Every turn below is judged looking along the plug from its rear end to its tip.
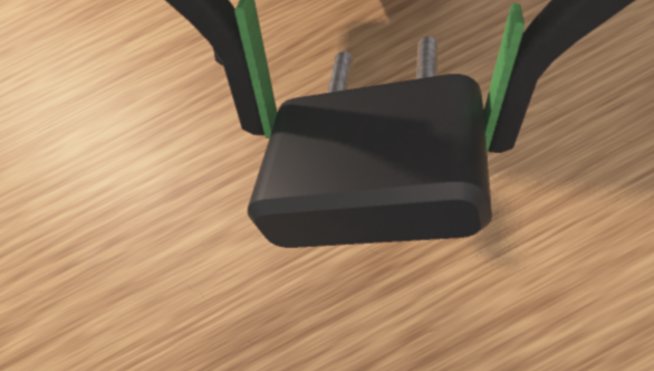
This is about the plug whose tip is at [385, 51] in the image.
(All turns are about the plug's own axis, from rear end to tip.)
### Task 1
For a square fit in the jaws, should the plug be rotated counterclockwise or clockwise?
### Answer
Clockwise

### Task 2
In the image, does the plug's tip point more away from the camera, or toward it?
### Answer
Away

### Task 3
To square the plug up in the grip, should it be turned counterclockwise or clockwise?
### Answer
Clockwise
